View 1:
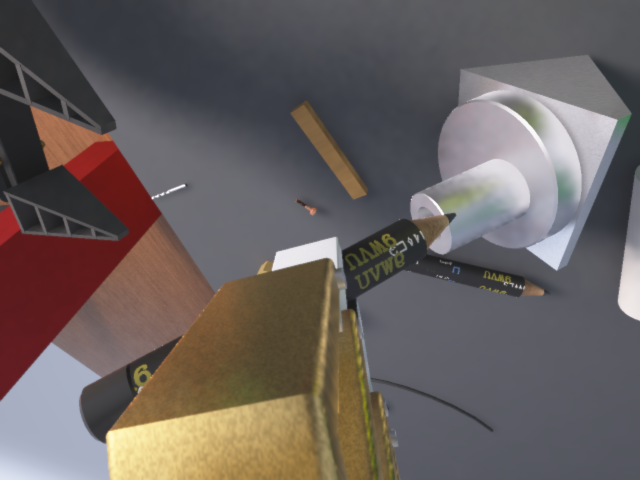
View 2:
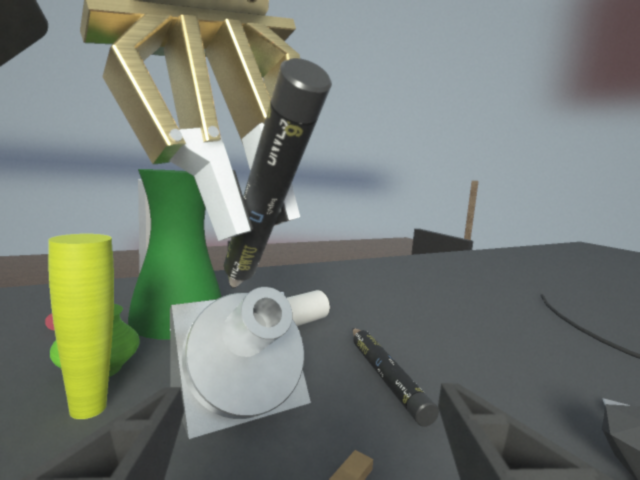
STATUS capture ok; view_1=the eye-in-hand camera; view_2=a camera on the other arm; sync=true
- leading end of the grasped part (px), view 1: [454, 214]
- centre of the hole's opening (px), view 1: [428, 224]
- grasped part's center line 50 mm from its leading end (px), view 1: [353, 271]
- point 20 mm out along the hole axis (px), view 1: [392, 241]
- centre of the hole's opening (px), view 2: [267, 312]
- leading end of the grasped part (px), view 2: [232, 287]
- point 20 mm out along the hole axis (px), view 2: [280, 300]
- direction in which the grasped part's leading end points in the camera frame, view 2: [-0.34, 0.59, 0.74]
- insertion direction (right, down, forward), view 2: [-0.45, 0.46, 0.76]
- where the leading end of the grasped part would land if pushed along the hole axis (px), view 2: [232, 288]
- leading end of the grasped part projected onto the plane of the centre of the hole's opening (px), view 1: [455, 214]

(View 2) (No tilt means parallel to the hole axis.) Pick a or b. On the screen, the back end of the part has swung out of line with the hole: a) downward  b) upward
b

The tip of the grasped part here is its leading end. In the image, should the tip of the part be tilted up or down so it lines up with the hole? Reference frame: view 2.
up

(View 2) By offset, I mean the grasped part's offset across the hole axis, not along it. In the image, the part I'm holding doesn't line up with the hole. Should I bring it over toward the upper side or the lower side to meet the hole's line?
lower

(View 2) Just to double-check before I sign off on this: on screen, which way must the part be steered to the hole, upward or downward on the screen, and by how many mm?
Downward, 11 mm

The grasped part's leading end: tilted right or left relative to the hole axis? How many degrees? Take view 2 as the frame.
right, 7°
